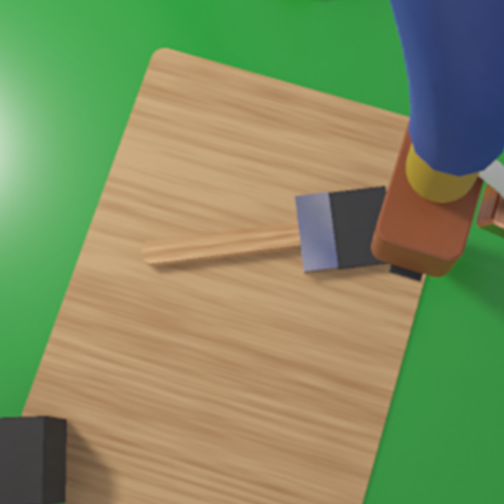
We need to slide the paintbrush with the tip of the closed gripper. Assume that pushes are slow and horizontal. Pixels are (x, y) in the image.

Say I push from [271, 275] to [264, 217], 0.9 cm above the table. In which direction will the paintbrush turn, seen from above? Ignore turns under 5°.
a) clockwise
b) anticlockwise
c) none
a

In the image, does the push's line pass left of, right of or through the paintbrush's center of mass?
Left of it

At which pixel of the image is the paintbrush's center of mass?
[299, 235]
